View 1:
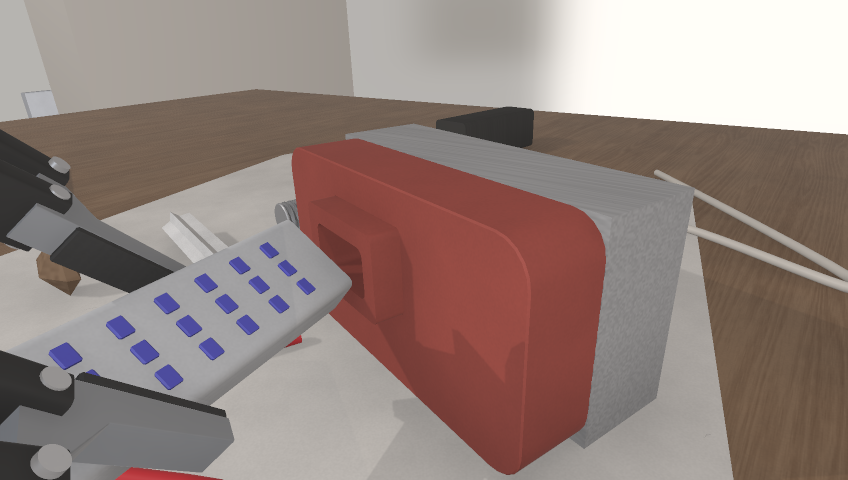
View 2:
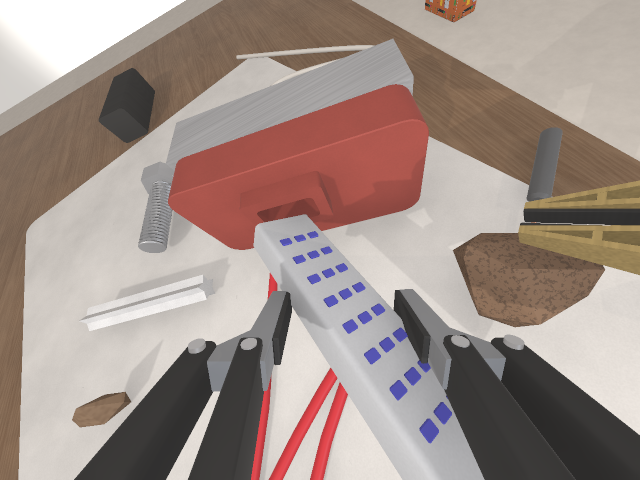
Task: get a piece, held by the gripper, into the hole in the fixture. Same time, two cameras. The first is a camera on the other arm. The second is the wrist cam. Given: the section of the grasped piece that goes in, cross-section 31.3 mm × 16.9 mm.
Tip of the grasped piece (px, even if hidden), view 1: [310, 264]
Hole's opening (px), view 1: [339, 259]
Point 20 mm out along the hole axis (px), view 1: [282, 276]
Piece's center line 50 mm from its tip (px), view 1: [189, 339]
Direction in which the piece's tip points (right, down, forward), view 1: [0.42, -0.35, 0.84]
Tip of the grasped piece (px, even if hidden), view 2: [280, 230]
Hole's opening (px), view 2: [289, 213]
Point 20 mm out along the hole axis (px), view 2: [291, 245]
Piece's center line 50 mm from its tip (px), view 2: [335, 300]
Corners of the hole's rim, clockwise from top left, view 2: [254, 212], [311, 196], [321, 214], [270, 228]
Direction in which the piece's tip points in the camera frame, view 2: [-0.56, -0.64, 0.52]
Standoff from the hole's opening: 8.0 mm
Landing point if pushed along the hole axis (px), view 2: [280, 218]
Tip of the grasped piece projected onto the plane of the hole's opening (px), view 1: [332, 258]
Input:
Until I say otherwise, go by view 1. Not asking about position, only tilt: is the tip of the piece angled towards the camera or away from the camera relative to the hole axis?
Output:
Away
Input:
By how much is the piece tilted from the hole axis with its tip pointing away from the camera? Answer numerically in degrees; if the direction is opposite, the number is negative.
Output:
27
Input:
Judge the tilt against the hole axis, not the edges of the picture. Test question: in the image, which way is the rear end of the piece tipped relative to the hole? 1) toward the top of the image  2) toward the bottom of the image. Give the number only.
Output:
2
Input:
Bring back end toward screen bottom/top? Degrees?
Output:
Toward screen top, 11°
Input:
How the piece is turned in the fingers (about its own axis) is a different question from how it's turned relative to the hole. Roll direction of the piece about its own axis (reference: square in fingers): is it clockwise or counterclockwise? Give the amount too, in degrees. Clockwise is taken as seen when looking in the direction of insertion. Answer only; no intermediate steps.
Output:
Clockwise, 19°
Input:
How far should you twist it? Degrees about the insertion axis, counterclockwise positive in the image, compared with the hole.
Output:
+37
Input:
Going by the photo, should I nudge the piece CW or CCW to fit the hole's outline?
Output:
Nudge it 37° CCW.
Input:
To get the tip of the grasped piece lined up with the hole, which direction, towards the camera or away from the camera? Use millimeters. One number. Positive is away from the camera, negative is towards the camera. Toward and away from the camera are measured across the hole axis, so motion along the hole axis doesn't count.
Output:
-6.5
